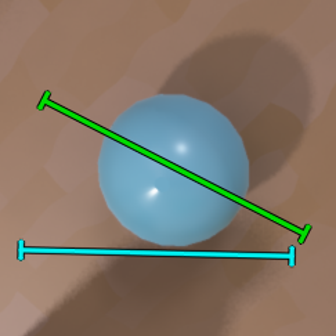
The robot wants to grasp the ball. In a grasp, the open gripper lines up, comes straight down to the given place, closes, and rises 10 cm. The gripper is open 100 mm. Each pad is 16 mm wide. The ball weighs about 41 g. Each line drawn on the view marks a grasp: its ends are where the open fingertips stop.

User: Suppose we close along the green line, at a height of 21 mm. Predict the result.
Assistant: It's held firmly, and lifts cleanly.
